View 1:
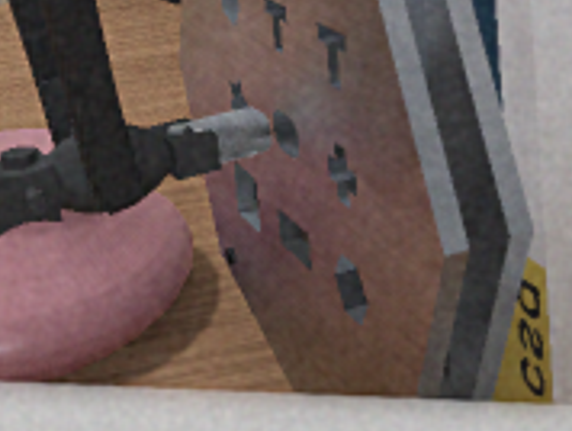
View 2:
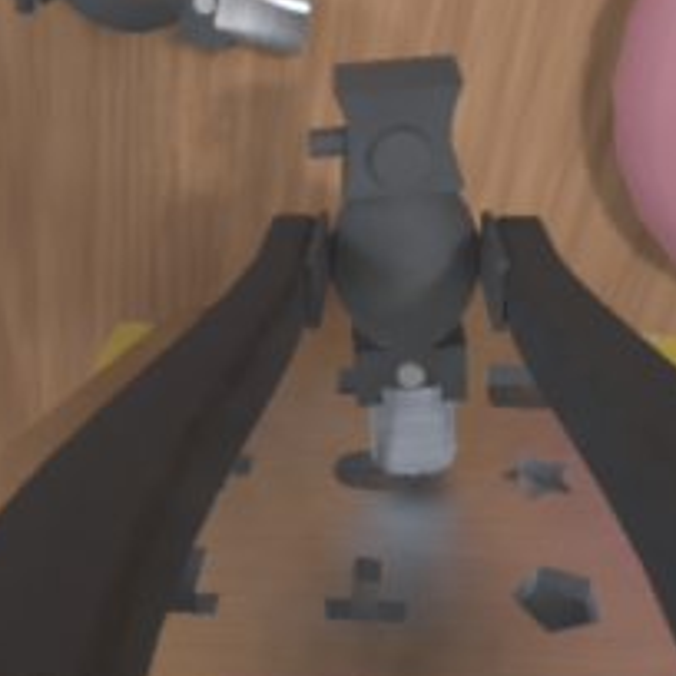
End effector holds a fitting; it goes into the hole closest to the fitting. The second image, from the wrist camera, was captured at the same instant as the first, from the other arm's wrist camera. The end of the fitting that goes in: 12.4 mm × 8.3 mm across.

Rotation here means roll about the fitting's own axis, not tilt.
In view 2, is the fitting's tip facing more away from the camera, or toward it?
Away

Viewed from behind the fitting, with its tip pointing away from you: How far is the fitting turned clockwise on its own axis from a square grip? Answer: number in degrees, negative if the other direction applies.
-3

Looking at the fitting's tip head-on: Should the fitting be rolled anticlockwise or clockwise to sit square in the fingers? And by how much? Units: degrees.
Anticlockwise, 3°

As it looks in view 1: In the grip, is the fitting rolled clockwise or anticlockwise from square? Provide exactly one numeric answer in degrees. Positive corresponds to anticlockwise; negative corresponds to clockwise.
3
